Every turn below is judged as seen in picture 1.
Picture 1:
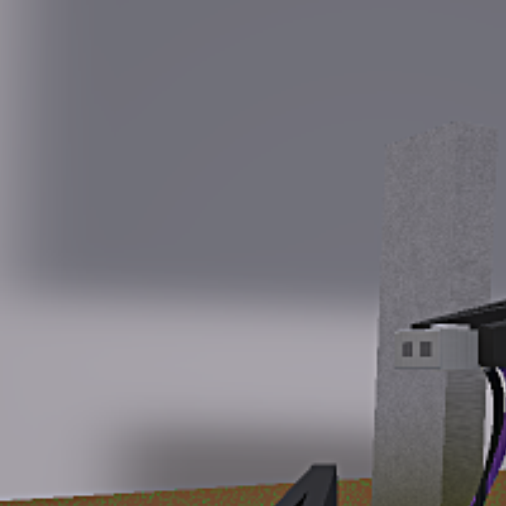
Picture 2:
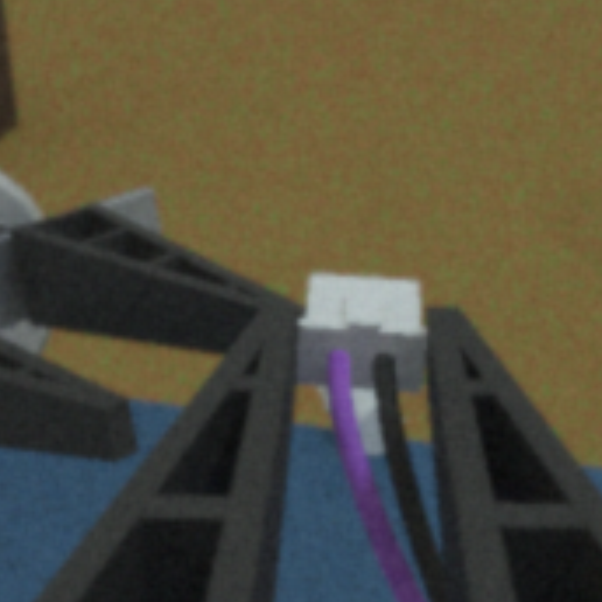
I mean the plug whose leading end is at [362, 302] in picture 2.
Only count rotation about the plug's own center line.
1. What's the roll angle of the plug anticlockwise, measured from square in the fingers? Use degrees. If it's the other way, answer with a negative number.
3
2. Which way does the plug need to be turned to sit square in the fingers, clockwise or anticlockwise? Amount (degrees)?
clockwise, 3 degrees
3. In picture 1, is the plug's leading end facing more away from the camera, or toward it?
toward
